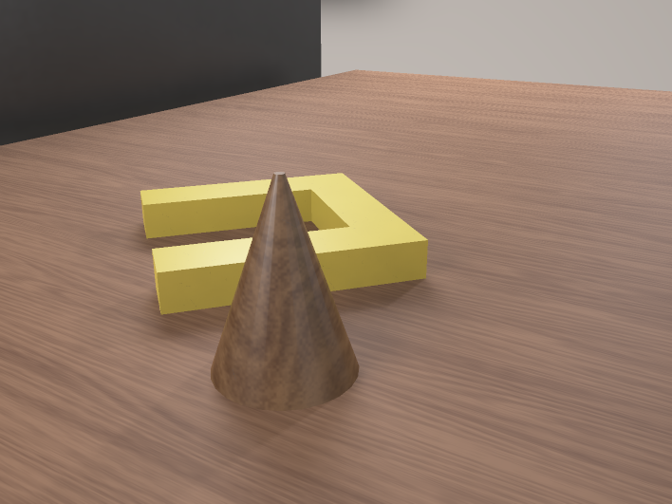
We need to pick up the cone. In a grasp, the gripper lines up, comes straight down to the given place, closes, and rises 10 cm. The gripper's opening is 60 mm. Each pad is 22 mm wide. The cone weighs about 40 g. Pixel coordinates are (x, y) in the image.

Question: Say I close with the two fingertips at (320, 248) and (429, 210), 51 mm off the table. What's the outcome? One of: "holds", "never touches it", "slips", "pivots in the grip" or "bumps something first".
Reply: bumps something first
